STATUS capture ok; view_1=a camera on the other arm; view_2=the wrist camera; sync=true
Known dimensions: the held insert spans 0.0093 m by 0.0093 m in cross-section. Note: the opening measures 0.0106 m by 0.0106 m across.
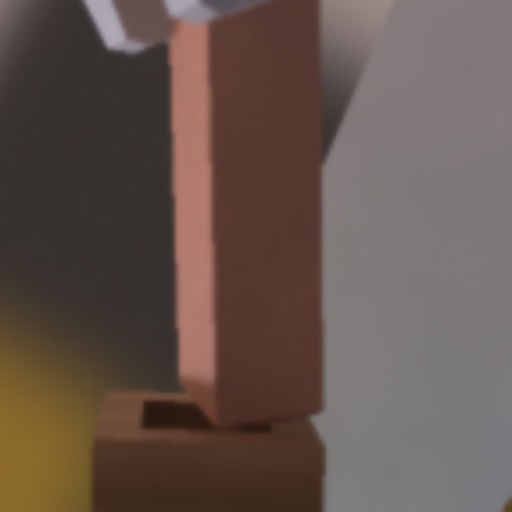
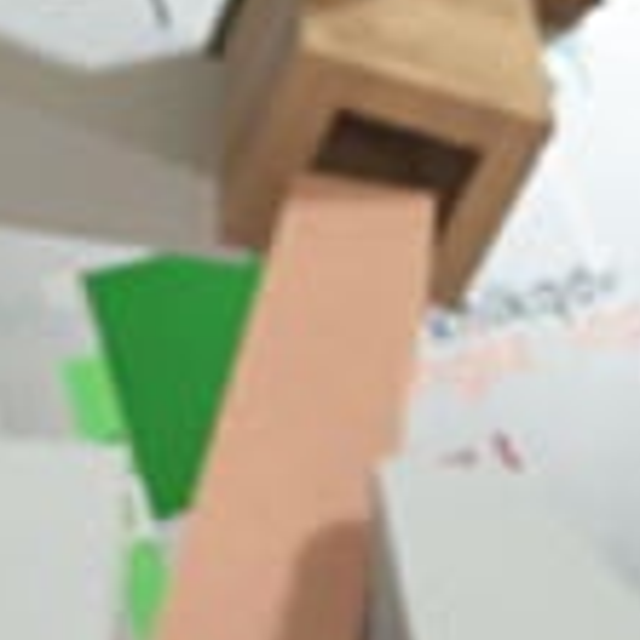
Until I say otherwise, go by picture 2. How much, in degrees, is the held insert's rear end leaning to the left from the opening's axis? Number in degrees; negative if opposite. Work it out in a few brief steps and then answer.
Leading end at (361, 237)
30 mm back along its center line: (287, 560)
If it were straight, that would be at (387, 617)
The difference has a component of 95.2 px to the left
At about 19.05 px/mm, that's 95.2 / 19.05 = 5.0 mm
Its rear end leans asin(5.0 / 30) = 10° that way, so its leading end points to the right
Answer: 10

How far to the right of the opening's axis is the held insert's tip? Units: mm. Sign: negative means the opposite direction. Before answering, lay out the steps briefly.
Leading end at (361, 237), opening at (383, 186)
Gap along the axis ≈ 1.3 mm
Pushed straight in, it lands at (360, 225)
Its miss has a component of 25.4 px to the left
Scale that way ≈ 14.79 px/mm
Offset = 25.4 / 14.79 = 1.7 mm
Answer: -1.7

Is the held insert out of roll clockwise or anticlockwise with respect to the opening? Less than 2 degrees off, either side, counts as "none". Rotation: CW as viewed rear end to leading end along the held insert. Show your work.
Across its leading end, its midline runs from (300, 227) to (423, 248)
Matched to the opening, that would run from (304, 212) to (419, 263)
So it's rolled about 18° anticlockwise
Answer: anticlockwise

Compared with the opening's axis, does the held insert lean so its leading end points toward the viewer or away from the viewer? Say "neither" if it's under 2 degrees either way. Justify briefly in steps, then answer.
If it were straight, the held insert would be seen about 41° from end-on
It's seen about 35° from end-on
Its rear end leans 41 - 35 = 6° toward the viewer, so its leading end points away from the viewer
Answer: away

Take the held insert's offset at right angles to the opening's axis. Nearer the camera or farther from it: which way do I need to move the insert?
Nearer the camera.

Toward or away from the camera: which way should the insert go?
Toward the camera
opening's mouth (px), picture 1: (204, 415)
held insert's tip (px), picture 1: (249, 402)
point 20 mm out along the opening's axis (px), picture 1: (207, 178)
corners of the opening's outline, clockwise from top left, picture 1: (143, 400), (262, 403), (273, 432), (140, 428)
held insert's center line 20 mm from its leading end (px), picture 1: (245, 169)
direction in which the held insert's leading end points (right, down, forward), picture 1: [0.04, 0.99, 0.14]
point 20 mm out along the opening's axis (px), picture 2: (402, 409)
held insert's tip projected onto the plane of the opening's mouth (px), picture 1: (249, 417)

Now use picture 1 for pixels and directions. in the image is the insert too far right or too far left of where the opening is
too far right

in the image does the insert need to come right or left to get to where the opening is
left

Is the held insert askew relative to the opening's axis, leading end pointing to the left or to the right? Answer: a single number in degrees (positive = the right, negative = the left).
2
